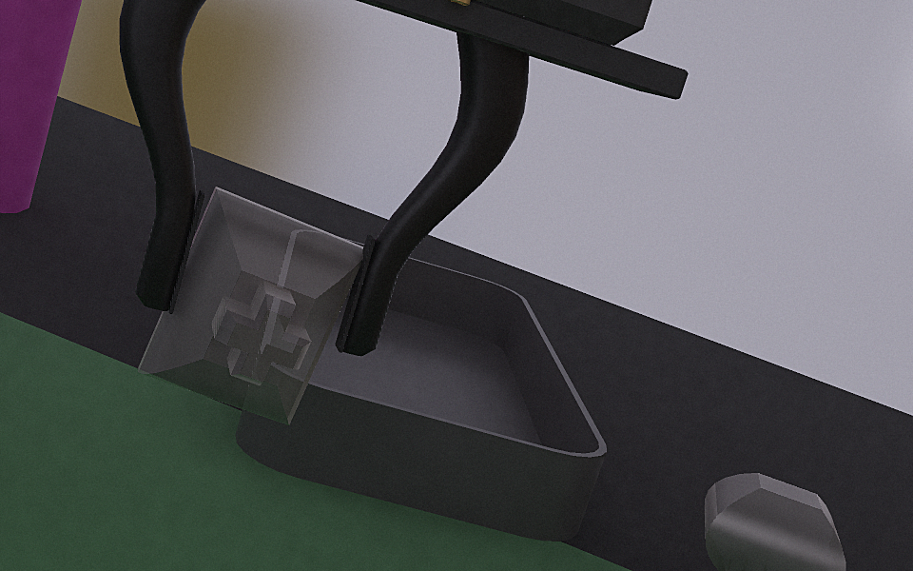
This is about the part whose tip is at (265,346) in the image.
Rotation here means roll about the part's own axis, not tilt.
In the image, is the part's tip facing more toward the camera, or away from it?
toward
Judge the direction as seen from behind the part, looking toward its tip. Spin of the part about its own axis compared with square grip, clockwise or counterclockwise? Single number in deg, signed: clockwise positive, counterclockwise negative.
-7.7
